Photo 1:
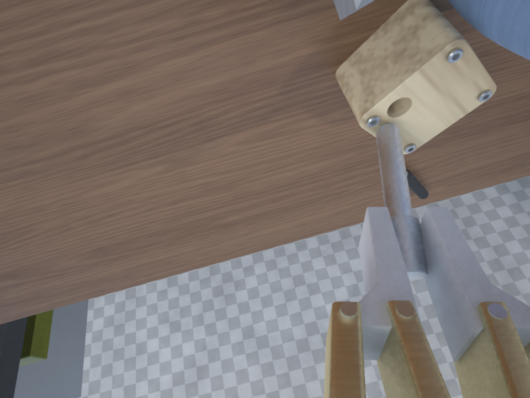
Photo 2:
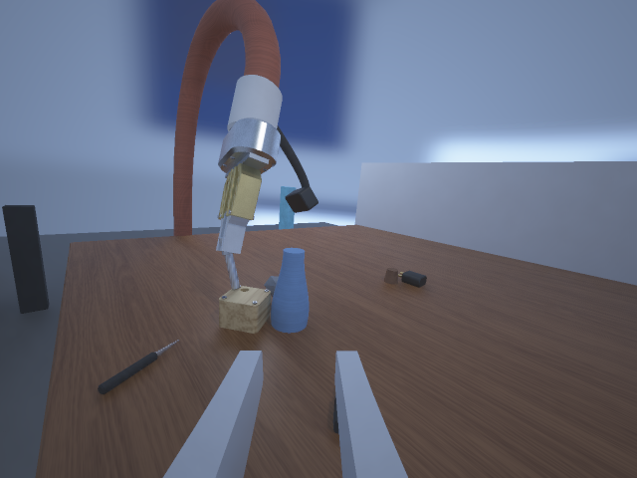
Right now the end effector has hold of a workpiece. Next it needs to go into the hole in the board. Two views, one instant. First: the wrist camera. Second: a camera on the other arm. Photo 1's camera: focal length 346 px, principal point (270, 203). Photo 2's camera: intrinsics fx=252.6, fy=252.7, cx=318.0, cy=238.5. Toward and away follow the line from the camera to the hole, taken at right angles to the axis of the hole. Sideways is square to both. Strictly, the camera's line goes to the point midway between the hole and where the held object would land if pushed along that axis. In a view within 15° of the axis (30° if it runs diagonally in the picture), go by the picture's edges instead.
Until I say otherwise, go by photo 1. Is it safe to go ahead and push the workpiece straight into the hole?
Not yet. Tilt the workpiece's back end 16 degrees right, pivoting on its leading end. Move the workpiece 8.2 mm right and 5.9 mm to the near side. Then guide it straight in.
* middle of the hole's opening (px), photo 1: (399, 107)
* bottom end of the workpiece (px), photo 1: (386, 127)
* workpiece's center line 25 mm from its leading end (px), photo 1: (393, 178)
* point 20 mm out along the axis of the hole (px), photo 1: (420, 142)
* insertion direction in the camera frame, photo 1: [-0.21, -0.81, 0.54]
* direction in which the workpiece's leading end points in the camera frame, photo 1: [0.02, -0.92, 0.40]
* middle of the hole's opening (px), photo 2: (244, 289)
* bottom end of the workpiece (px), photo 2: (236, 289)
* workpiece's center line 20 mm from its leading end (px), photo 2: (232, 273)
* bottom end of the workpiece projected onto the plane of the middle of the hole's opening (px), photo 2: (236, 289)
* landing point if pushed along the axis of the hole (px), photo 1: (385, 125)
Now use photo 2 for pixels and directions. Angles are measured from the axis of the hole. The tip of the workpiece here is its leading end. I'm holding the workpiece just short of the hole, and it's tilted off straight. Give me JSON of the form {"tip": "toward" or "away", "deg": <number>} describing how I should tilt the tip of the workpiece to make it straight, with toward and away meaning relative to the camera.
{"tip": "away", "deg": 10}
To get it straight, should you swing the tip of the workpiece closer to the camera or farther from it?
farther
